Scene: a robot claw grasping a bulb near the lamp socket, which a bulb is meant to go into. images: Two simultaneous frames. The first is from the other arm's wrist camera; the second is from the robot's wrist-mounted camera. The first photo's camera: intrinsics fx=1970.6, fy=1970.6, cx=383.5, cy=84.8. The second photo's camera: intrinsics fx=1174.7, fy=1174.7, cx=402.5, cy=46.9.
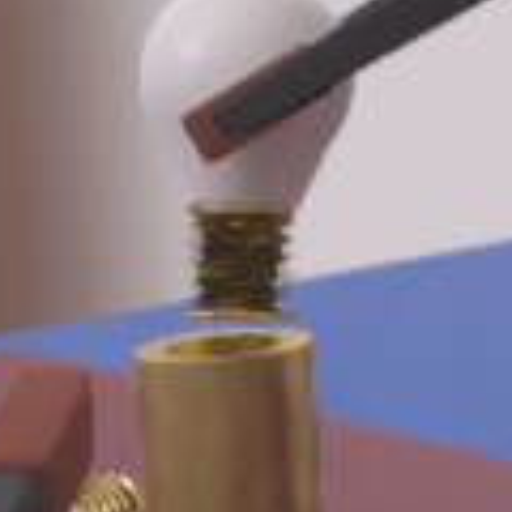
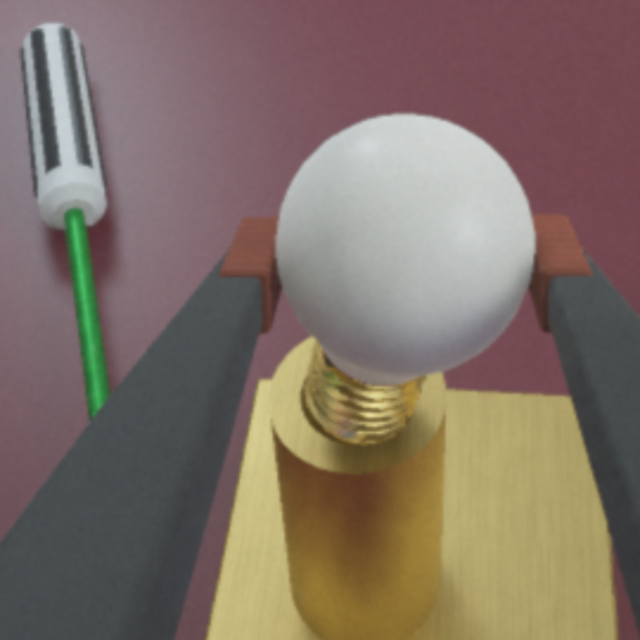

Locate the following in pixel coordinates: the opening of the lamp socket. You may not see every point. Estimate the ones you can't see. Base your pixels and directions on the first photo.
(222, 345)

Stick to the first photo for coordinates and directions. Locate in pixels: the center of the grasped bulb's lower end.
(237, 320)

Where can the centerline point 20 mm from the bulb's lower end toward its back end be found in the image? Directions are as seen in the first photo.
(243, 187)

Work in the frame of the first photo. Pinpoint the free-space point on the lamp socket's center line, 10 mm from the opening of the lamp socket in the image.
(217, 279)

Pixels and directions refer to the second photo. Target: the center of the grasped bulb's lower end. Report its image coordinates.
(359, 394)

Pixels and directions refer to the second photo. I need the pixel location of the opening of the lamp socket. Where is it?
(357, 394)

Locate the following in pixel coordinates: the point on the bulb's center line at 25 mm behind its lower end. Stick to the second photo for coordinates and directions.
(389, 297)

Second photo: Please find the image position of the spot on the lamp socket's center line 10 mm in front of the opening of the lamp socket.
(355, 352)

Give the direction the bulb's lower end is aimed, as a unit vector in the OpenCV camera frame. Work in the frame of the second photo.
[-0.18, 0.72, 0.67]

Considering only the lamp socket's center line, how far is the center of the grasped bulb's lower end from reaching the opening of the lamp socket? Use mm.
3 mm

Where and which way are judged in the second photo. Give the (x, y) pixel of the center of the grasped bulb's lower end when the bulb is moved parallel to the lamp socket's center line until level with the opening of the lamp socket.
(360, 408)

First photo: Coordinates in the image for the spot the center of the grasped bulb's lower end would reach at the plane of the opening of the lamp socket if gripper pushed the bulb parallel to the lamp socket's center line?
(239, 343)

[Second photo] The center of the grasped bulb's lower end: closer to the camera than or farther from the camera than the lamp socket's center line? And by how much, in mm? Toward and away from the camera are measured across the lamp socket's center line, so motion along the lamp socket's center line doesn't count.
3 mm closer

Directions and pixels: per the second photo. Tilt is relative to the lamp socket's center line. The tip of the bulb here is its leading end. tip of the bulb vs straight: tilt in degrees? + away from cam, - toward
+7°

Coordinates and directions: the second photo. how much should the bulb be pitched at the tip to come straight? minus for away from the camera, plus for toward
+7°

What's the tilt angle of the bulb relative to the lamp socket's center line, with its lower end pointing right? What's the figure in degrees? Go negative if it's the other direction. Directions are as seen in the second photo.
-10

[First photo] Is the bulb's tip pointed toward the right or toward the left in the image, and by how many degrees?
Toward the left, 7°

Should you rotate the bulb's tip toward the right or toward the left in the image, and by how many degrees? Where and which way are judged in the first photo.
Toward the right, 7°
